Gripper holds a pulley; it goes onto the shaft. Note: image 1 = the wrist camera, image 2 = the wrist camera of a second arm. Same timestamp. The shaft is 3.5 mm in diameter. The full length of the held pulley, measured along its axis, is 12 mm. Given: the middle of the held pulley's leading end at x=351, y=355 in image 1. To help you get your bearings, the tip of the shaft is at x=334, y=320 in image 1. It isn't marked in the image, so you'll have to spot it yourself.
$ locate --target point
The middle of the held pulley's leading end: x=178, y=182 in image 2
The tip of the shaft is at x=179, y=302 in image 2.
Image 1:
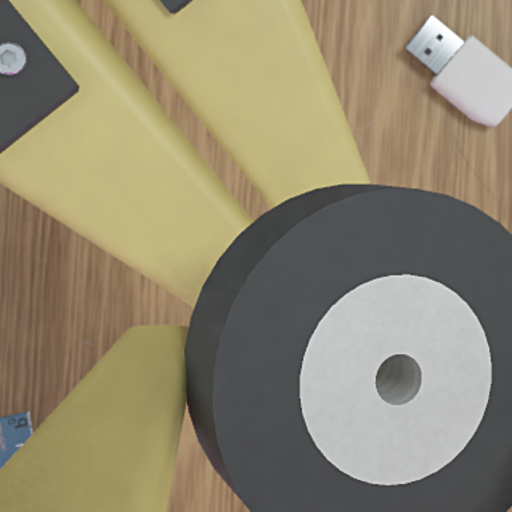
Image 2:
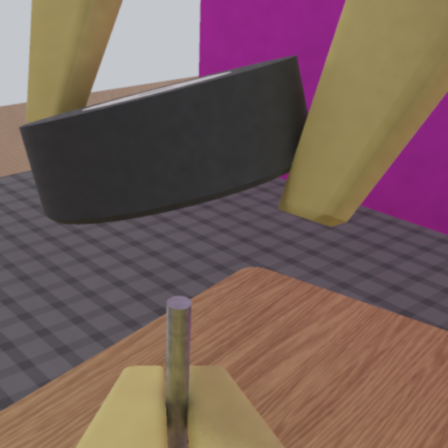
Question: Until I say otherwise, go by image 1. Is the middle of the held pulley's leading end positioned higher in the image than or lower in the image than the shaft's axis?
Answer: Lower
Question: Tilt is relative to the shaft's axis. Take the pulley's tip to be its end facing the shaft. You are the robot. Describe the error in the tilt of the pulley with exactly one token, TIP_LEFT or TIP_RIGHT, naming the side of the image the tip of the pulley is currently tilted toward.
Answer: TIP_LEFT
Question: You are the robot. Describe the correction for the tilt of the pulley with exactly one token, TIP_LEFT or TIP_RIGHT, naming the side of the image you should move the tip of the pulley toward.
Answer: TIP_RIGHT
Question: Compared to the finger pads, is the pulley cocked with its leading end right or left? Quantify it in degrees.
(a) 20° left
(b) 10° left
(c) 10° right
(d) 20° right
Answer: a
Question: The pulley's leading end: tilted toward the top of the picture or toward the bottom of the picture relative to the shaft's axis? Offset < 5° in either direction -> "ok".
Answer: ok
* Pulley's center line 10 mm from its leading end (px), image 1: x=389, y=374
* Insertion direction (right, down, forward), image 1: [-0.02, 0.03, 1.00]
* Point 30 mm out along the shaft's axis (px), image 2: x=184, y=90
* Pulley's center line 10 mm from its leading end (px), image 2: x=159, y=107
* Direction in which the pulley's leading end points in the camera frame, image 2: [0.24, 0.94, 0.22]
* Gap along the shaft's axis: 0.0174 m
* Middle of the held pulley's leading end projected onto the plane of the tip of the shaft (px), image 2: x=175, y=296
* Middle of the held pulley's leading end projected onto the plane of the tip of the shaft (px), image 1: x=345, y=329
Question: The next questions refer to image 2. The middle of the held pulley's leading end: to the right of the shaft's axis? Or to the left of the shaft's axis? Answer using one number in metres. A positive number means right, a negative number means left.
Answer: -0.0005
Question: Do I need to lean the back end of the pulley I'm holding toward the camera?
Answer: Yes.
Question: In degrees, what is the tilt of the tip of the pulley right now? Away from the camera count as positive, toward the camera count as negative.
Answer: -13°
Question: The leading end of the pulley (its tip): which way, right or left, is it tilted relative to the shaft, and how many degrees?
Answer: Right, 15°
